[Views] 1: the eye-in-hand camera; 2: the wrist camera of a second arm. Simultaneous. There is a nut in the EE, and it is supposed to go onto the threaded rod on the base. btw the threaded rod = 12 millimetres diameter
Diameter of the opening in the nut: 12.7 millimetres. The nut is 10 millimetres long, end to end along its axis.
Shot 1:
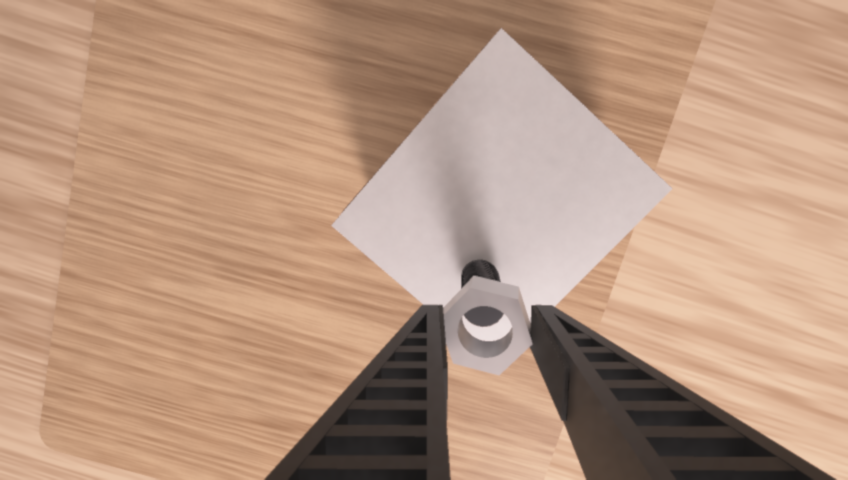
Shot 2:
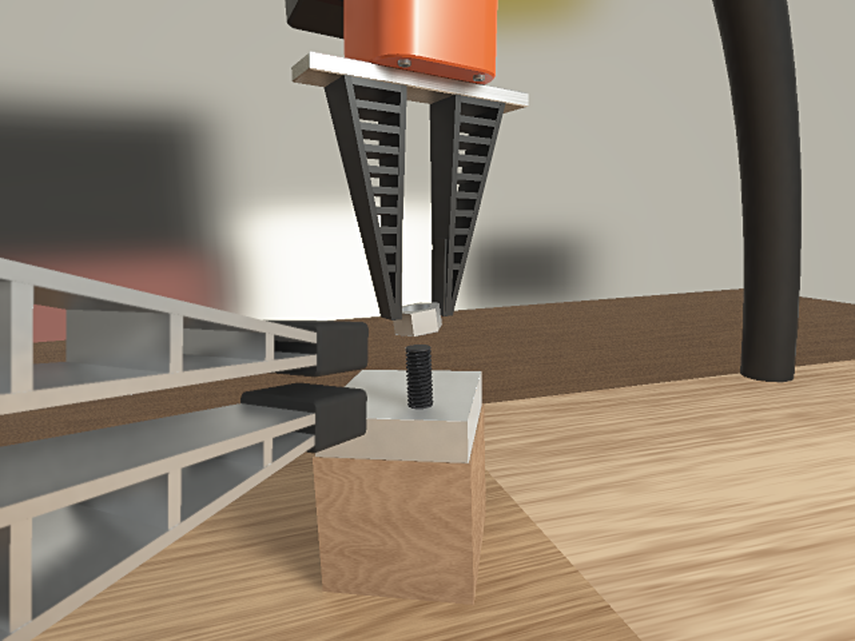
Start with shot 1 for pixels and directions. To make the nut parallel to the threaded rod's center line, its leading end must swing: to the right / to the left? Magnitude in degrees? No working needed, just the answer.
6° left

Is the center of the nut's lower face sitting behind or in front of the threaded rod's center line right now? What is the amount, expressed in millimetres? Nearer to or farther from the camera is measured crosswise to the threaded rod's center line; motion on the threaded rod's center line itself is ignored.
0.1 mm behind

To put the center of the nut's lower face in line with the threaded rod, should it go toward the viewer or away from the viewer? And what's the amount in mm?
0.1 mm toward

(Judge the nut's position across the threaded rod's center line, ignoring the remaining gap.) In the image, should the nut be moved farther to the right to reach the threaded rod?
No

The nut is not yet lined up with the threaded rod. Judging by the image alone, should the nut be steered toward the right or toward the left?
Toward the left

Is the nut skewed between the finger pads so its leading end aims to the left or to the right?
Right
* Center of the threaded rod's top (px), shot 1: [483, 306]
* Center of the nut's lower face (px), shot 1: [487, 316]
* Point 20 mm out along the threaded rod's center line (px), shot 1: [486, 335]
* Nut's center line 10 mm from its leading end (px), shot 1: [485, 331]
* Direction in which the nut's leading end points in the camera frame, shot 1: [0.17, -0.21, 0.96]
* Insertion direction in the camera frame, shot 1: [0.06, -0.21, 0.98]
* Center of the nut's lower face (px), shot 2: [418, 330]
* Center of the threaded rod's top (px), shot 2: [418, 347]
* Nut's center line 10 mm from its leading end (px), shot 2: [415, 308]
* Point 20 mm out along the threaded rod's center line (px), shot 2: [416, 302]
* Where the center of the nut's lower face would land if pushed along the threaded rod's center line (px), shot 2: [419, 346]
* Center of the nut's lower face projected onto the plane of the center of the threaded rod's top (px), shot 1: [486, 306]
